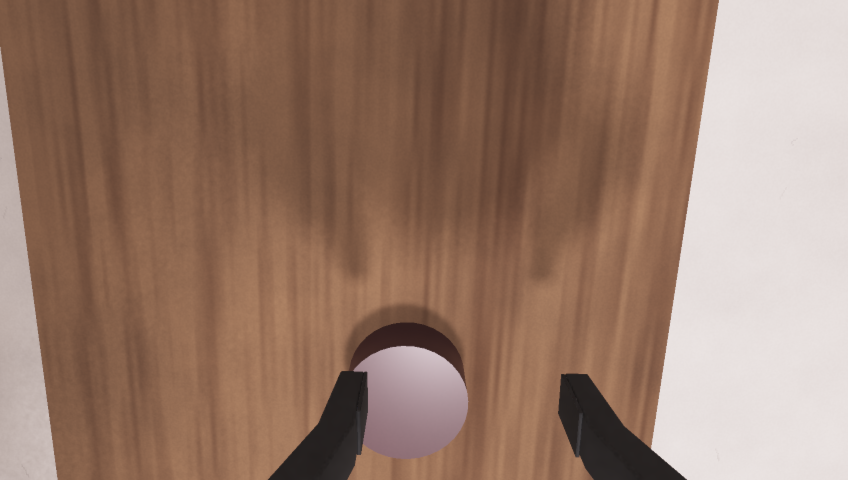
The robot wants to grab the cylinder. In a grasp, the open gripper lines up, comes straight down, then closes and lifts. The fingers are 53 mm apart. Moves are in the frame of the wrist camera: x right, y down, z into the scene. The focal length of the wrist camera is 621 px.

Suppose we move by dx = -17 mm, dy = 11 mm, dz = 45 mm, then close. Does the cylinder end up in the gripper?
Yes.
